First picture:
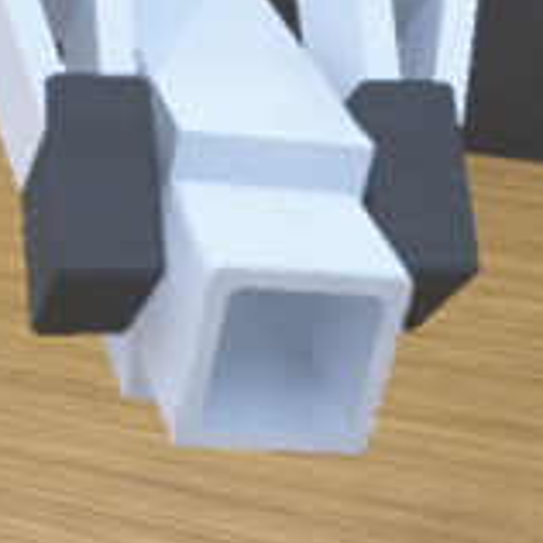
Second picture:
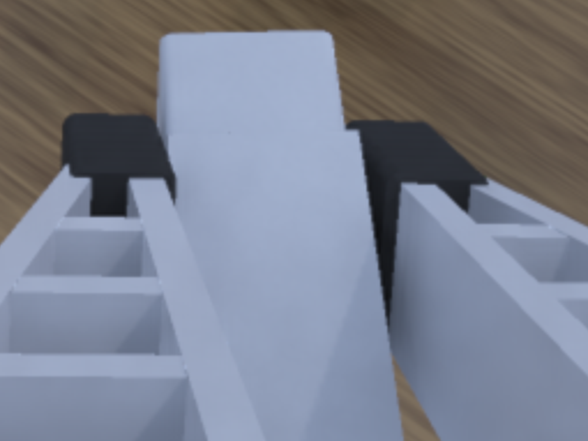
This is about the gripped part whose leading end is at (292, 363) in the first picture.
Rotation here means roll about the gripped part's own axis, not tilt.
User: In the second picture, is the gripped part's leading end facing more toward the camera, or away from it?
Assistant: away

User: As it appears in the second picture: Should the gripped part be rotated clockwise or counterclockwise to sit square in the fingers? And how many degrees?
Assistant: 5 degrees clockwise
